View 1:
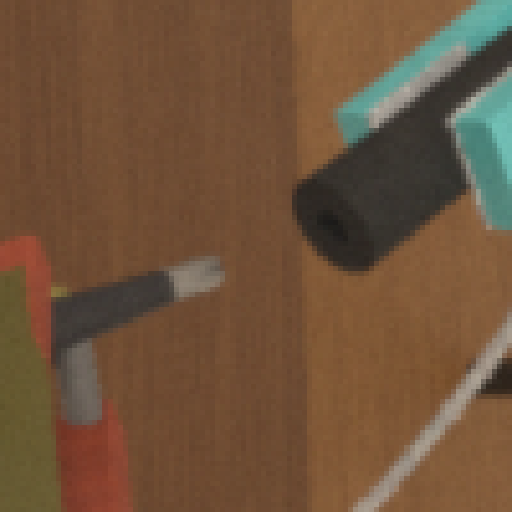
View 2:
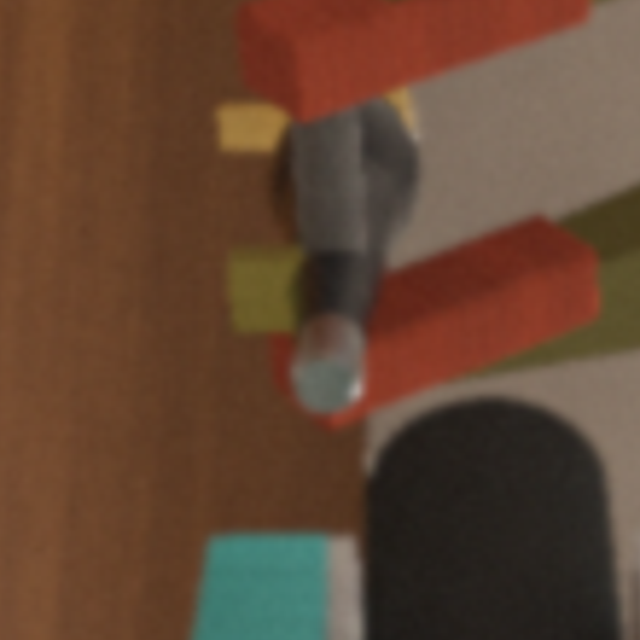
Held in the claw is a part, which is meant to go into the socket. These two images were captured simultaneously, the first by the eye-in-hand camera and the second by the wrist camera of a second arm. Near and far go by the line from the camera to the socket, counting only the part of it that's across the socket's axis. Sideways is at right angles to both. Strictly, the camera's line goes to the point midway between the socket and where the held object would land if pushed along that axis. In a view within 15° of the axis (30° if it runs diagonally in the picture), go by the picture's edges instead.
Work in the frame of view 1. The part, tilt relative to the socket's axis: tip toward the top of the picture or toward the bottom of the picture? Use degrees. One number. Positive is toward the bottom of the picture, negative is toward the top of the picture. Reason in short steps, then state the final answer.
Tip at (215, 268)
20 mm back along its center line: (81, 316)
If it were straight, that would be at (93, 351)
The difference has a component of 35.0 px toward the top of the picture
At about 8.07 px/mm, that's 35.0 / 8.07 = 4.3 mm
Its tail end leans asin(4.3 / 20) = 12° that way, so its tip points toward the bottom of the picture
Final answer: 12
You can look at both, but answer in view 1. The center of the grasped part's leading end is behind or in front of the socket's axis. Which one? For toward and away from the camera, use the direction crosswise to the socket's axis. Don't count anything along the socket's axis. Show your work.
View 1: tip at (215, 268), socket at (332, 227)
View 2: tip at (326, 386), socket at (486, 498)
Let g be the gap along the axis, d the offset away from view 1's camera, and s the offset downward in view 1
s ≈ -4.5 mm
In view 1 it looks 14.9 mm out along the axis: 0.86 g + 0.5 d + 0.01 s = 14.9
In view 2 it looks -9.8 mm across the axis (right is positive): -0.87 d + 0.5 s = -9.8
Solving: g = 12.3 mm, d = 8.7 mm
Final answer: behind
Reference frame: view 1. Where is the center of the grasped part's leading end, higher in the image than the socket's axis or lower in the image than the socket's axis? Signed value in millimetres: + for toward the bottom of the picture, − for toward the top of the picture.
-4.5
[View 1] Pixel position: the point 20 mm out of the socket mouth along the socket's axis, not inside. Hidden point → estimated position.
(214, 312)
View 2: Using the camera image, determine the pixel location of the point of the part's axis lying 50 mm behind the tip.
(344, 180)
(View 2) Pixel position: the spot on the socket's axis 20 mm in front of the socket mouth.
(478, 319)
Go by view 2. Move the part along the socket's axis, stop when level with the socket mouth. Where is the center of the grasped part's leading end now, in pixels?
(321, 499)
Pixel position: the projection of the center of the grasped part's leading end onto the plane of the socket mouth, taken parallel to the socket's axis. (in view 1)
(284, 220)
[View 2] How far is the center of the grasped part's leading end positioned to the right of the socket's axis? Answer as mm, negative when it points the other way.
-9.8
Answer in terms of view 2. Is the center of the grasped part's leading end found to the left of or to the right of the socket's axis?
left
